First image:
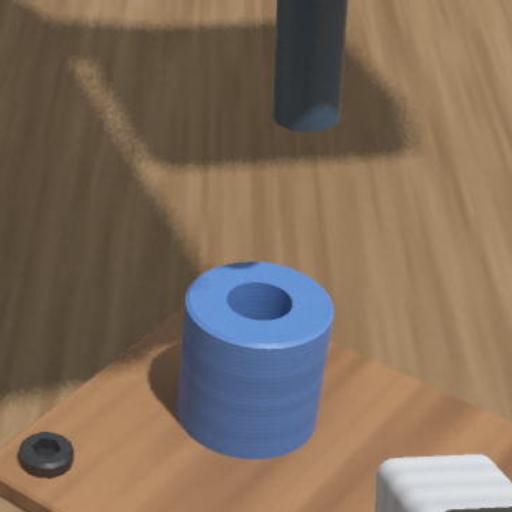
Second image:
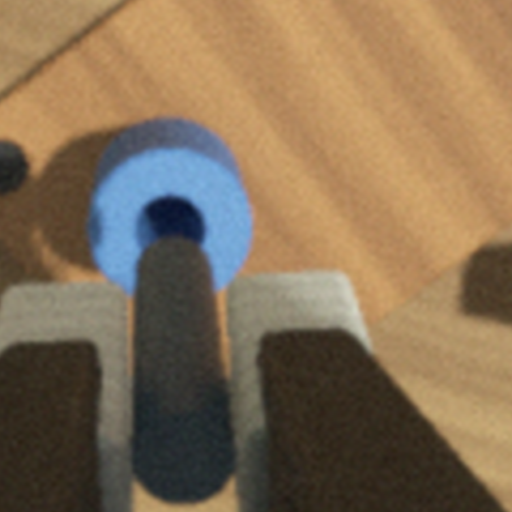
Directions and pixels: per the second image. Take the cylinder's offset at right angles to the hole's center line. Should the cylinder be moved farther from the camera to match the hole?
Yes
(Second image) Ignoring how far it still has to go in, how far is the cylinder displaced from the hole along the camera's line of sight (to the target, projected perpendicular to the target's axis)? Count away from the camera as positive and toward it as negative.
-2.6 mm
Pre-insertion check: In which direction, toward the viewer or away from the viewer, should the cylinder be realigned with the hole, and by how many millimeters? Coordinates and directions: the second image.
Away from the viewer, 2.6 mm
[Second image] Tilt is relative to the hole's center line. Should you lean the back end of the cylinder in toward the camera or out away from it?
toward
